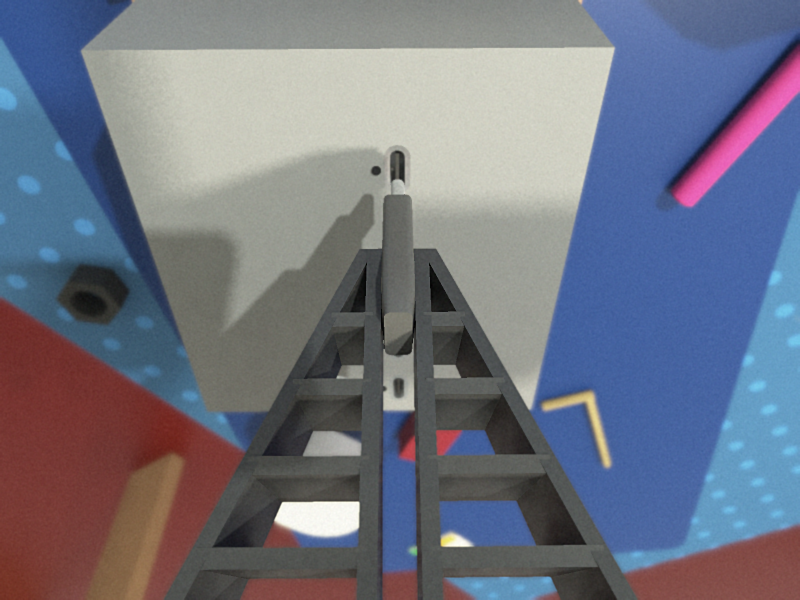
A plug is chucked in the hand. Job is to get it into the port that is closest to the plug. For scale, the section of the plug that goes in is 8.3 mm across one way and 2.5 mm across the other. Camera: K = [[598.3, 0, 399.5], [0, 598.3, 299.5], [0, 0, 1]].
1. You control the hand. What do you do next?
It's lined up and straight, so push it straight in.
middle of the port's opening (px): [397, 170]
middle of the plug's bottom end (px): [397, 197]
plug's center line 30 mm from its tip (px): [398, 303]
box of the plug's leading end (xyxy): [390, 178, 404, 215]
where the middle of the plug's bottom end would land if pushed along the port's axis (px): [397, 170]
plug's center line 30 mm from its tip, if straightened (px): [398, 303]
